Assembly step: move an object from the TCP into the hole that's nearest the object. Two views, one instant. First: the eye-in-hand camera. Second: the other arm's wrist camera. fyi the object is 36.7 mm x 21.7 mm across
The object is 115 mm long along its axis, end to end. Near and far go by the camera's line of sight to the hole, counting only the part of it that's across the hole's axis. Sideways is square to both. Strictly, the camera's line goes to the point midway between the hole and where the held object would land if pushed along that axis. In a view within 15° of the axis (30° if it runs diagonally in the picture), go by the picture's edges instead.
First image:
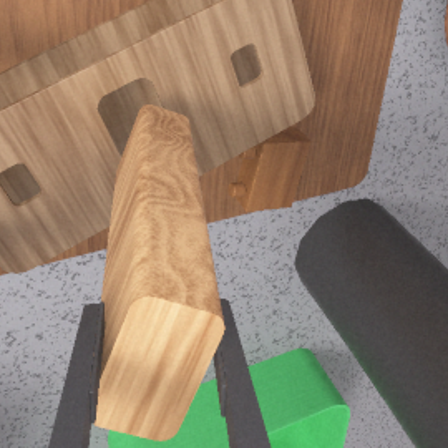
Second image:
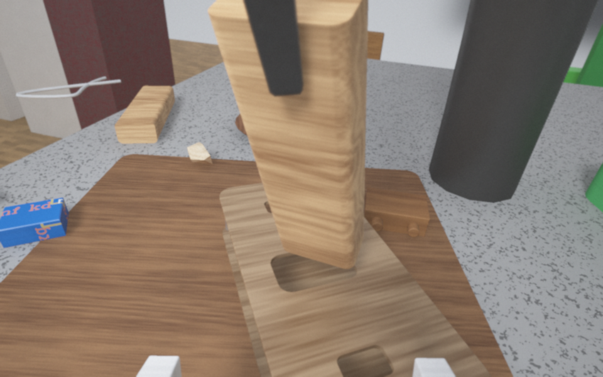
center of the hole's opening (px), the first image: (137, 123)
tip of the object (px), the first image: (152, 148)
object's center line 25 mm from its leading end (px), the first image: (152, 177)
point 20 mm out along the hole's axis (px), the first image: (152, 147)
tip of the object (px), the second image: (322, 241)
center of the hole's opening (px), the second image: (313, 266)
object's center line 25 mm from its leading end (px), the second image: (318, 211)
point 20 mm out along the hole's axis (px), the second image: (316, 235)
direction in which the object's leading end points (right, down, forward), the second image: [0.12, 0.62, 0.77]
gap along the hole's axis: 15.8 mm
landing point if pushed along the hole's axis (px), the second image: (320, 264)
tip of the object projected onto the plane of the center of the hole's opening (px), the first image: (141, 129)

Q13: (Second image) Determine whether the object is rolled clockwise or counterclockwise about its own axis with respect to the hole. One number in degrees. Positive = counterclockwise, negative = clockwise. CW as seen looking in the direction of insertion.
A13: -42

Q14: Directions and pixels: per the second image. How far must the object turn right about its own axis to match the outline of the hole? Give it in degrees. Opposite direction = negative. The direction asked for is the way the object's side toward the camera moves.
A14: 42

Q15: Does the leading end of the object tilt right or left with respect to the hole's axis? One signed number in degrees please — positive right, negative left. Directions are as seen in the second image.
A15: 8

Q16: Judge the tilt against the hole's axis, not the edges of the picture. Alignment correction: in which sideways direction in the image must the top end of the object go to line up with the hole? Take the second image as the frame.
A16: Right

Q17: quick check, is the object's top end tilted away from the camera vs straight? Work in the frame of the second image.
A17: no

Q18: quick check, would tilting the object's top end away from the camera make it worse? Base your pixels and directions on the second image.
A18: no

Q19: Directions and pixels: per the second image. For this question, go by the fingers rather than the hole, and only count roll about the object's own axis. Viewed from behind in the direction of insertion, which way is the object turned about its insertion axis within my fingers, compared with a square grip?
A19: Clockwise

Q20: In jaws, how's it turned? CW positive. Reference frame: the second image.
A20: +21°
